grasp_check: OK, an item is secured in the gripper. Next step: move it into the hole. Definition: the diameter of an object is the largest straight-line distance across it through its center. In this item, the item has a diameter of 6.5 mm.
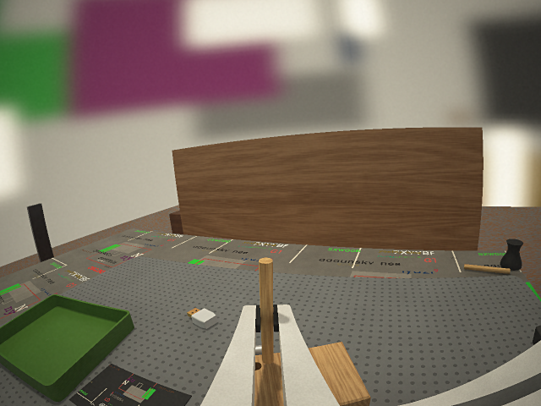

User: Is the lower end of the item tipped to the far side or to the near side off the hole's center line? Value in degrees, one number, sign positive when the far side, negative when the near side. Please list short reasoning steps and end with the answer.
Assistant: If it were straight, the item would be seen about 47° from end-on
It's seen about 44° from end-on
Its tail end leans 47 - 44 = 3° to the near side, so its lower end points to the far side
Final answer: 3

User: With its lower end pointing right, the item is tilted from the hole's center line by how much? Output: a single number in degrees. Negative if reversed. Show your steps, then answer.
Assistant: Lower end at [267, 360]
50 mm back along its center line: [266, 286]
If it were straight, that would be at [258, 284]
The difference has a component of 7.4 px right
At about 2.09 px/mm, that's 7.4 / 2.09 = 3.5 mm
Its tail end leans asin(3.5 / 50) = 4° that way, so its lower end points left
Final answer: -4

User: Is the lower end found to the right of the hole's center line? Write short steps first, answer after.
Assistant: Lower end at [267, 360], hole at [255, 366]
Gap along the axis ≈ 3.8 mm
Pushed straight in, it lands at [268, 364]
Its miss has a component of 13.1 px right
Scale that way ≈ 1.76 px/mm
Offset = 13.1 / 1.76 = 7.4 mm
Final answer: Yes

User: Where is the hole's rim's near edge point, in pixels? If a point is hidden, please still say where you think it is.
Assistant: [256, 370]

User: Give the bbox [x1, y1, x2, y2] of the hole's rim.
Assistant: [249, 362, 261, 370]

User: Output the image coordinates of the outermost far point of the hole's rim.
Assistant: [255, 362]

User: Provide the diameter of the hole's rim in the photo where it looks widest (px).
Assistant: 12 px

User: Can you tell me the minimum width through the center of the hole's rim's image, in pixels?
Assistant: 8 px

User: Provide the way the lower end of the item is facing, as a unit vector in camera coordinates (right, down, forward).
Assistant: [0.01, 0.97, 0.24]

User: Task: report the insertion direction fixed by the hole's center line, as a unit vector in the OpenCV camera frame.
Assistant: [0.09, 0.98, 0.19]

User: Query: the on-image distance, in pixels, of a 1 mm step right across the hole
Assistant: 1.8
